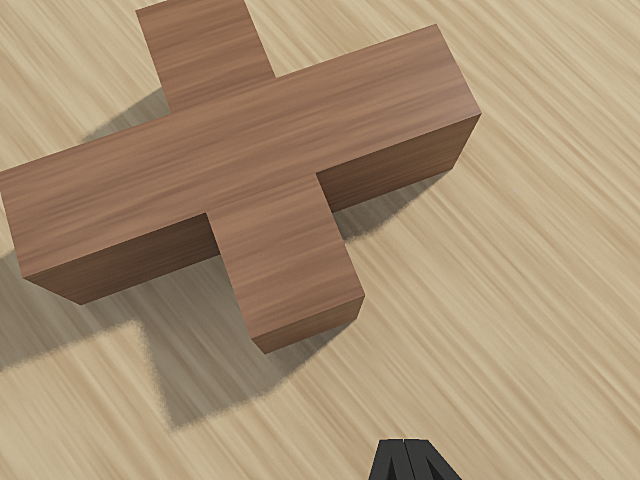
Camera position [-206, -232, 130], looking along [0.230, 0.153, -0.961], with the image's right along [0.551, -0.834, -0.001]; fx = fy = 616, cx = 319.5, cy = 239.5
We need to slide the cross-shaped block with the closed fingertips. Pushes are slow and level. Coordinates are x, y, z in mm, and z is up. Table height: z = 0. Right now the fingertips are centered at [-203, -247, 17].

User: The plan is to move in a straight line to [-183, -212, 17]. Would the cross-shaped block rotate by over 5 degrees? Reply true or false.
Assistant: false

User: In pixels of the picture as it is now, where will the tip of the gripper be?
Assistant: [299, 250]

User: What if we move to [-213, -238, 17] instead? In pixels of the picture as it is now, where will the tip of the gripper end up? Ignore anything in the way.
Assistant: [327, 471]
